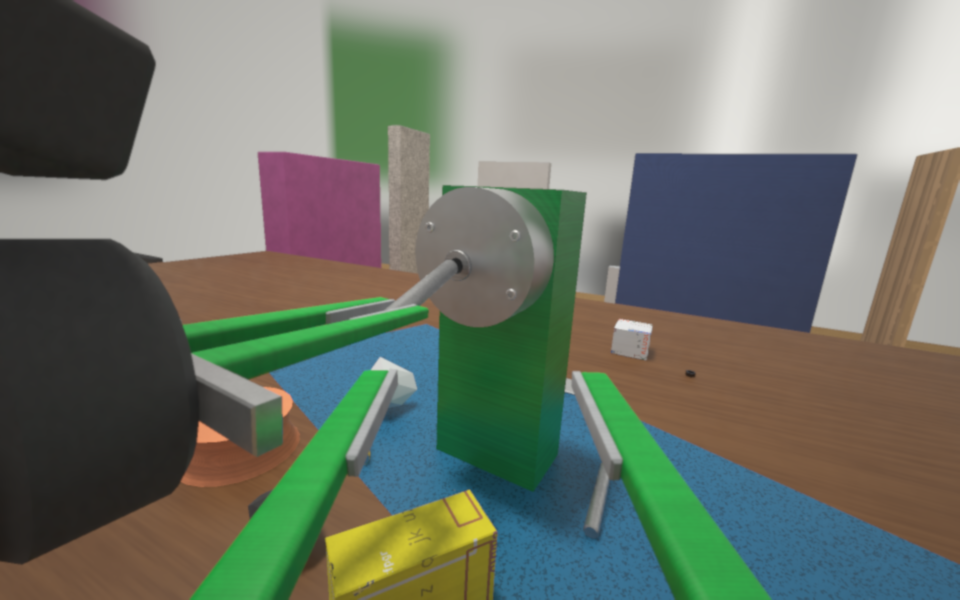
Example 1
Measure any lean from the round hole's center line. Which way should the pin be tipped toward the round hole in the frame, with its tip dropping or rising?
dropping

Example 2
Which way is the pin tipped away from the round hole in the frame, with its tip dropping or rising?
rising

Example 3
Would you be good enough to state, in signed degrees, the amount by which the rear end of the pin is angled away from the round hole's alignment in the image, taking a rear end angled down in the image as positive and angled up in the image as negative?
+15°

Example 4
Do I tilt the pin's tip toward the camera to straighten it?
Yes.
